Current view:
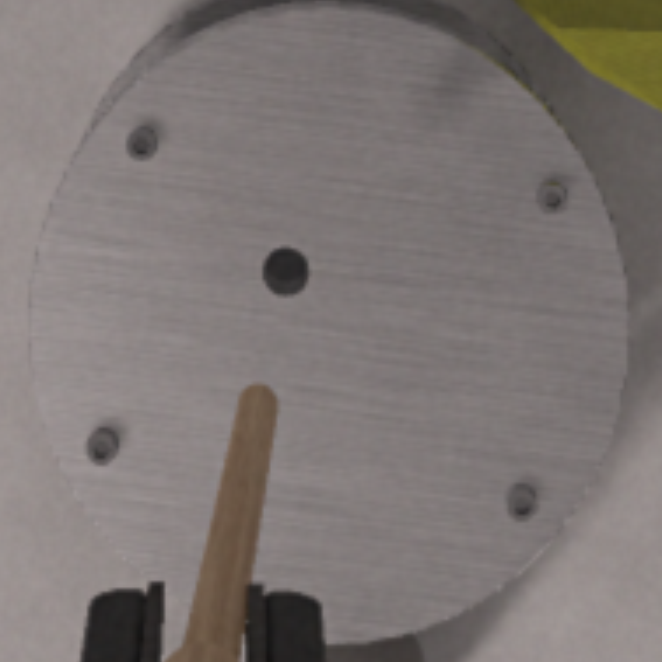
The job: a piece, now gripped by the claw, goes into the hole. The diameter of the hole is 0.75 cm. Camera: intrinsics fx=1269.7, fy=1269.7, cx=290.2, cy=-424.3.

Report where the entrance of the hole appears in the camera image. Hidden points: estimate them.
(285, 271)
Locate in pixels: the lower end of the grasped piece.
(258, 406)
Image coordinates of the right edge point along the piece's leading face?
(278, 407)
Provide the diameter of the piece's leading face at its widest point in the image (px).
46 px
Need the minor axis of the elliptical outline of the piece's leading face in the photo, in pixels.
40 px
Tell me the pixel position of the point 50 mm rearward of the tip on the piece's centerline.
(216, 626)
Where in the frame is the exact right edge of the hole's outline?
(309, 272)
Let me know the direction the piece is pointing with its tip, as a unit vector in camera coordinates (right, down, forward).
[0.06, 0.21, 0.98]
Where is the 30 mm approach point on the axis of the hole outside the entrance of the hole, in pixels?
(284, 369)
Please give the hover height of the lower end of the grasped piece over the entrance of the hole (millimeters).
29.1 mm
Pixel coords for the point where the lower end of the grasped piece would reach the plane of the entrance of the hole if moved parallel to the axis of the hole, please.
(263, 306)
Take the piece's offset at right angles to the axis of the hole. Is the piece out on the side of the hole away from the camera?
Yes
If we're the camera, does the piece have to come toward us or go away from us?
toward us
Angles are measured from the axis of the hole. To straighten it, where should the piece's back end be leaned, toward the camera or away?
It should be leaned away from the camera.
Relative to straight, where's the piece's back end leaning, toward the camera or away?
It's leaning toward the camera.
